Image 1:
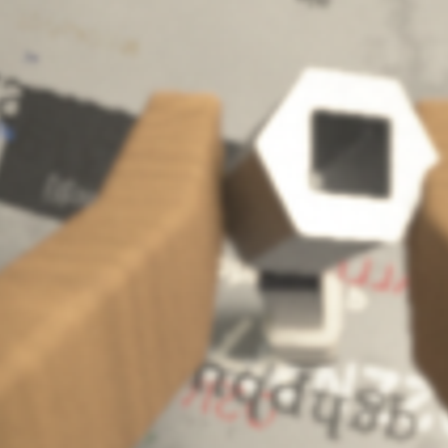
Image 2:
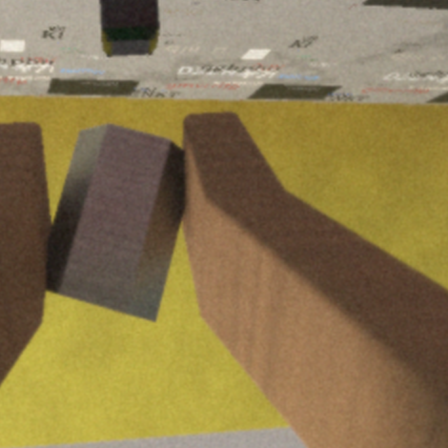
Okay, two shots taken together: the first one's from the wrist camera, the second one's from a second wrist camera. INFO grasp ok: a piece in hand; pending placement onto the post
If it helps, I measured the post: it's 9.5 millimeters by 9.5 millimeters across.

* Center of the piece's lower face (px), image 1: (282, 206)
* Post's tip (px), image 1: (289, 257)
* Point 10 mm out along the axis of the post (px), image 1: (286, 244)
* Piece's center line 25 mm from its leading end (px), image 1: (345, 158)
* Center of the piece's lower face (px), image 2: (137, 144)
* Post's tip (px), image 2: (130, 48)
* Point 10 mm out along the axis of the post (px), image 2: (133, 105)
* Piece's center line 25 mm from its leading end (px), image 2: (97, 292)
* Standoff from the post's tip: 15 mm
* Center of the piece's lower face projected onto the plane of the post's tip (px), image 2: (132, 57)
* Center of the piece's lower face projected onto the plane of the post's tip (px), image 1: (287, 229)
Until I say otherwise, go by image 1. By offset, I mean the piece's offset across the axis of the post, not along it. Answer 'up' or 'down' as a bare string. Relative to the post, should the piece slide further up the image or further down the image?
down
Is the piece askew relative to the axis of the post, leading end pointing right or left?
Left
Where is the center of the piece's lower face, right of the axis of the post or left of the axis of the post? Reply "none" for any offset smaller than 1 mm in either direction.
none
